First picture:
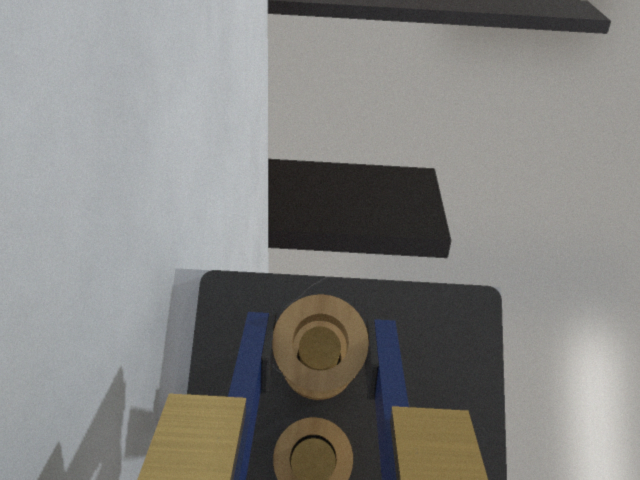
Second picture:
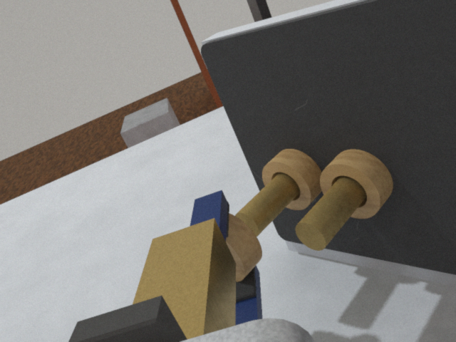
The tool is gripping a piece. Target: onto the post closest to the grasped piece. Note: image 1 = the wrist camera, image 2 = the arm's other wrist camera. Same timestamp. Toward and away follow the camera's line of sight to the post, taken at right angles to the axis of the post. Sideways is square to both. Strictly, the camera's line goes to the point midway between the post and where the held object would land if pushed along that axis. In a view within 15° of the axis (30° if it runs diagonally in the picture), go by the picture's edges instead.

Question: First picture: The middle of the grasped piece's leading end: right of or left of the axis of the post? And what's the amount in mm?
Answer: 0 mm
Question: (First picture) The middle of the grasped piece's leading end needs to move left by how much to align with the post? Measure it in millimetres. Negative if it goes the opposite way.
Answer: 0
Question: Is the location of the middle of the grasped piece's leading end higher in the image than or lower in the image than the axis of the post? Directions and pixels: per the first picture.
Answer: Lower
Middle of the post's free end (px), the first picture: (319, 347)
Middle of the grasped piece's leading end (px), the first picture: (319, 347)
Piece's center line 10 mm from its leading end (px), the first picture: (320, 341)
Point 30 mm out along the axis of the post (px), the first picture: (321, 329)
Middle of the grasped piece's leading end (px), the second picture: (236, 237)
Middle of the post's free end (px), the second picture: (246, 225)
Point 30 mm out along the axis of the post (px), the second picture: (191, 279)
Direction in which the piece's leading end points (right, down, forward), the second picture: [0.63, -0.54, 0.56]
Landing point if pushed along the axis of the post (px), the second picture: (248, 225)
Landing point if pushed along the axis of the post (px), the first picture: (319, 350)
